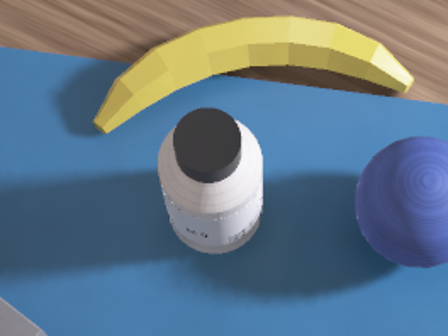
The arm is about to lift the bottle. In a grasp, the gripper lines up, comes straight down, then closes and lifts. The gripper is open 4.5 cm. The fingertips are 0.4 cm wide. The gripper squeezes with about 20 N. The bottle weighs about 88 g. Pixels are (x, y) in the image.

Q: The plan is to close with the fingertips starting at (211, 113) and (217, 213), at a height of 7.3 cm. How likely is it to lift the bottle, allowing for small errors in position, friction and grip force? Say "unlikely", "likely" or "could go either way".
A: likely
